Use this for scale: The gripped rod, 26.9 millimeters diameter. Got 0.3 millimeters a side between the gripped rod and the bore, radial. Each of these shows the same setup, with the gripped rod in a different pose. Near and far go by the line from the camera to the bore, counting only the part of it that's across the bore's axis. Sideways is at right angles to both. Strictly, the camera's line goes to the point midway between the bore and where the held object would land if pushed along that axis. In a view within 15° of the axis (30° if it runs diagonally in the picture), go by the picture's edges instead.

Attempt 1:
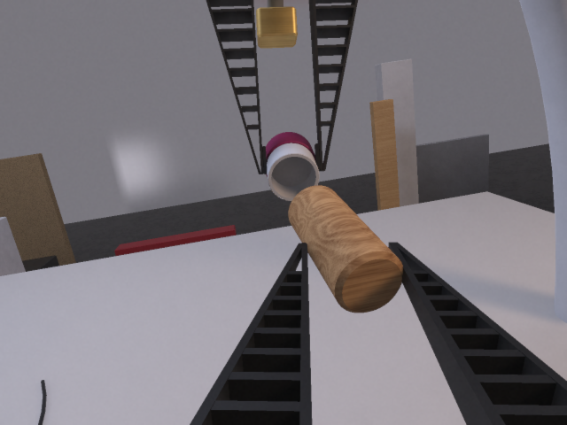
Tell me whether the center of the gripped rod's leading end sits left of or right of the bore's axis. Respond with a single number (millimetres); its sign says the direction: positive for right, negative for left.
+5.8
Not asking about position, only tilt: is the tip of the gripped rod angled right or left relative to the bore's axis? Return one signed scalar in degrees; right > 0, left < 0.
-11
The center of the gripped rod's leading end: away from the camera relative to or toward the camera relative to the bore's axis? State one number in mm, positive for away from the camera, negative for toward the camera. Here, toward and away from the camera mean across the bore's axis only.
-2.0
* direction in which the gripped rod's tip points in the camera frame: [-0.26, -0.43, 0.86]
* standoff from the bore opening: 48.6 mm

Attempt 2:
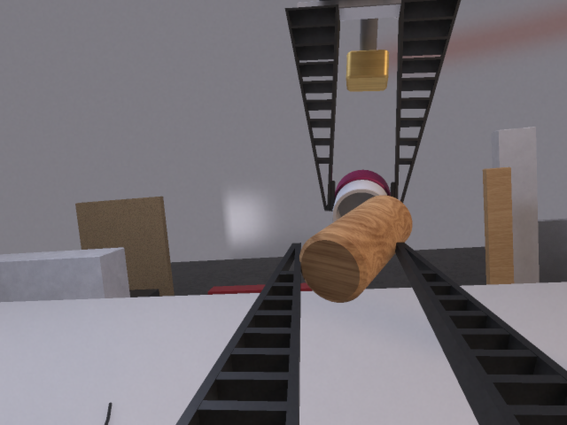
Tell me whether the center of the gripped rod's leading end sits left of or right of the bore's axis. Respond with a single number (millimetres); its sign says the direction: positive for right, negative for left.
+12.1
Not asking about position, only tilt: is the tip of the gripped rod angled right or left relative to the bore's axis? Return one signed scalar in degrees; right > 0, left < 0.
+20
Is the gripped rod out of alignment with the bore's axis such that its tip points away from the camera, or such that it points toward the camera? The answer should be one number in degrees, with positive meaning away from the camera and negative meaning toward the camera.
+3
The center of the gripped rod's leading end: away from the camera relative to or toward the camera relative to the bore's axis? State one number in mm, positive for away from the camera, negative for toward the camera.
-3.7
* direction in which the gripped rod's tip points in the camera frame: [0.53, -0.26, 0.81]
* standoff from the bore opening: 18.3 mm

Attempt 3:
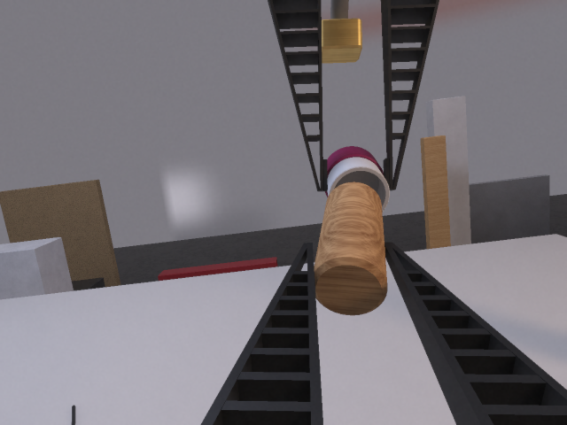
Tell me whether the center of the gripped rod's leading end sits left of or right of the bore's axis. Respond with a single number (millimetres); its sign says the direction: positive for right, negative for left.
-4.2
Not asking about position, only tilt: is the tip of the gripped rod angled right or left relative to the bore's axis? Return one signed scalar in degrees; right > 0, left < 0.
+10
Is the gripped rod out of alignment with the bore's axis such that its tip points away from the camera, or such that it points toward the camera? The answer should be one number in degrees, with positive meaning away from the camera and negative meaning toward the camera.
-4
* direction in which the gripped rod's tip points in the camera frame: [0.18, -0.49, 0.85]
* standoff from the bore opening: 13.0 mm

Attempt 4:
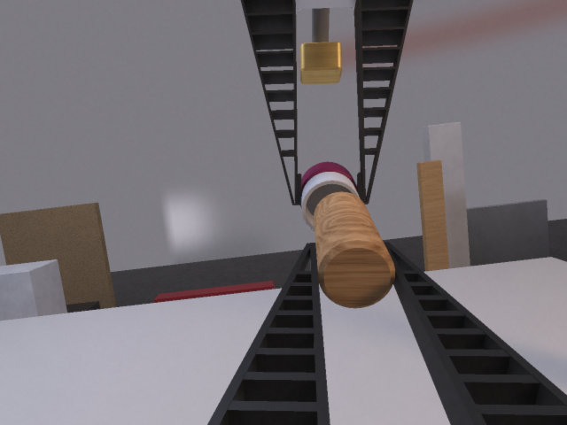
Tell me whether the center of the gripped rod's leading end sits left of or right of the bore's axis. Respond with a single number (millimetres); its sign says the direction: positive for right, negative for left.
+3.5
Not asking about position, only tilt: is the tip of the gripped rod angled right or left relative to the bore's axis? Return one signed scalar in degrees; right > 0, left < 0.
0
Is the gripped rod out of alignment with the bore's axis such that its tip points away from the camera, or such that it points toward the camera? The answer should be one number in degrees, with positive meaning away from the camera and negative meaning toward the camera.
0
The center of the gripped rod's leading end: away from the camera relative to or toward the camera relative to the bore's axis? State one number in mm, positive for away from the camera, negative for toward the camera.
+1.0
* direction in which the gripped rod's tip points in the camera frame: [0.05, -0.32, 0.95]
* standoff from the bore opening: 11.6 mm

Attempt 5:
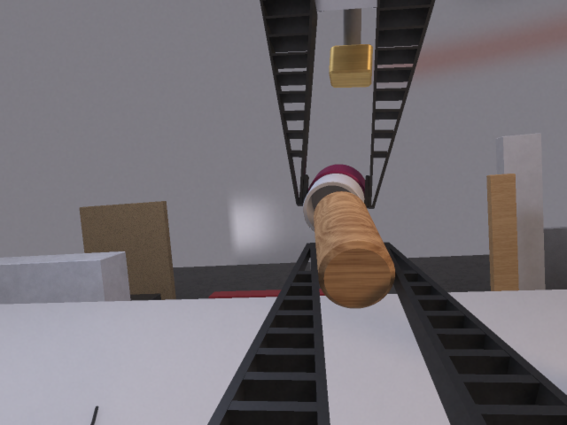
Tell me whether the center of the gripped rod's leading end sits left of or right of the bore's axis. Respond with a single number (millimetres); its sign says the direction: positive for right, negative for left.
+4.4
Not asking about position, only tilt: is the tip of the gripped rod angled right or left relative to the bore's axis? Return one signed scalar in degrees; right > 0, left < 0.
-10
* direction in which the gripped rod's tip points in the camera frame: [0.05, -0.33, 0.94]
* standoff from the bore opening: 7.0 mm
